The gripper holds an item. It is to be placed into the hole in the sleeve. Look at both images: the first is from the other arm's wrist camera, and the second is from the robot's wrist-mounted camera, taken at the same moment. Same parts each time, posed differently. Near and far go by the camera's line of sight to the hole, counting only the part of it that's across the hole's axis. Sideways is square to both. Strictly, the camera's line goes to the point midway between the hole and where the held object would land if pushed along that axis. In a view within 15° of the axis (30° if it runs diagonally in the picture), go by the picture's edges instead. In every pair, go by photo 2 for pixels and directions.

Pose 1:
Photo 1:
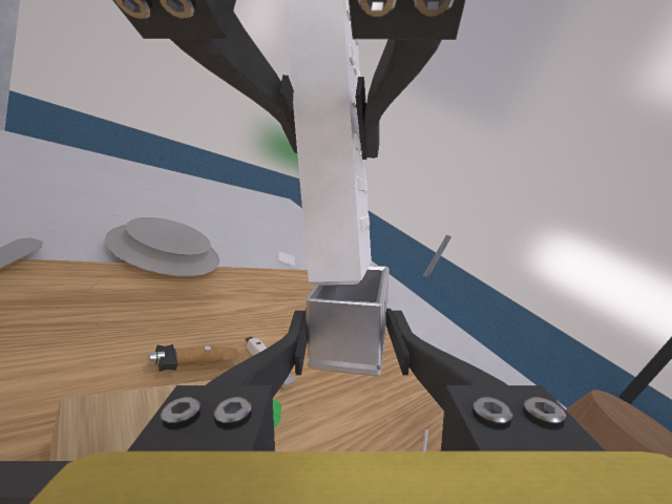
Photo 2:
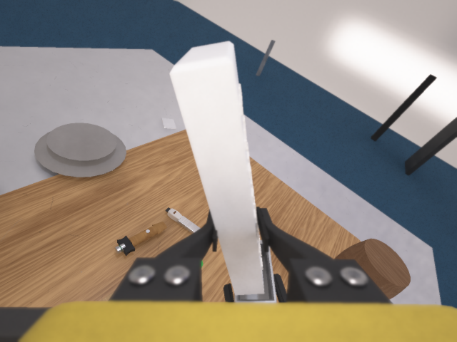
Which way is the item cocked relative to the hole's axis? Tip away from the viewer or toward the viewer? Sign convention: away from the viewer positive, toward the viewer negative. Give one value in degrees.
-5.5
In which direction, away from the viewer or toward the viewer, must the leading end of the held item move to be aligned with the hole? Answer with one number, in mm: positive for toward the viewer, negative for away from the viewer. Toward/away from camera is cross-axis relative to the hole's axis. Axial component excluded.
-1.2
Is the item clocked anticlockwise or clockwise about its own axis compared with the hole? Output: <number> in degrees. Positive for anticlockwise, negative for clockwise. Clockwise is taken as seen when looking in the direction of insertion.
0.0

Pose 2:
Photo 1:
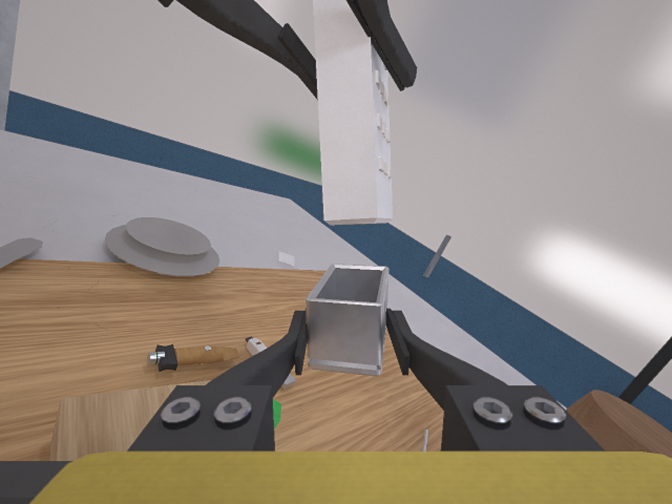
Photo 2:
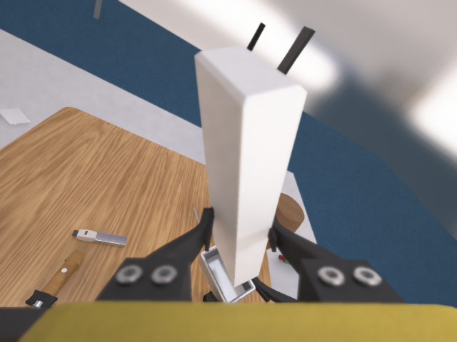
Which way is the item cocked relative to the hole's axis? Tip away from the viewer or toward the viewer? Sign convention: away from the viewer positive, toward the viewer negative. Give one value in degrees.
-0.9
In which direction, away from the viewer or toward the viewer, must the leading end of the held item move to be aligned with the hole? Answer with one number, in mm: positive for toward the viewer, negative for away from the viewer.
3.1
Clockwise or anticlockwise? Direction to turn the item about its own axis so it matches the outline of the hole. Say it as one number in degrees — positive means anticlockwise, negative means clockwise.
6.1

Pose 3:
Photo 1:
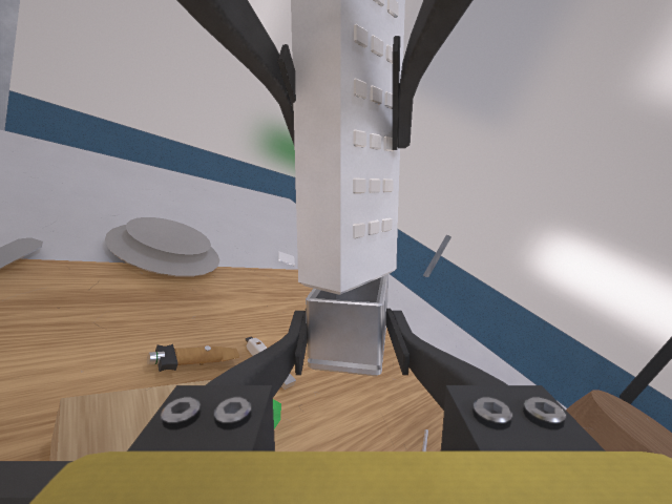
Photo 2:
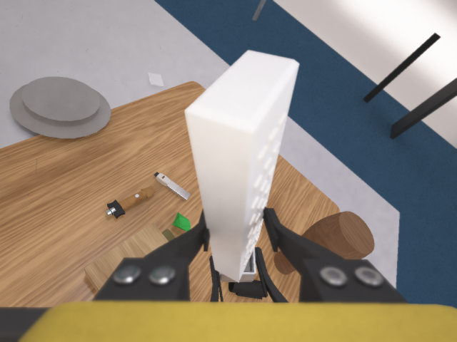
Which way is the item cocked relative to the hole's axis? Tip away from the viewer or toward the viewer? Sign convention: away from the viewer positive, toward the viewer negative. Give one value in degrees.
-2.6
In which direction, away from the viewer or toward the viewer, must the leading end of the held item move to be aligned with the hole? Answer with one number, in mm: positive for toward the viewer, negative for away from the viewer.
-7.2
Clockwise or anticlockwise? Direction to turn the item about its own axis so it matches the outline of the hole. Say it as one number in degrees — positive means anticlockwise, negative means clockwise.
26.8
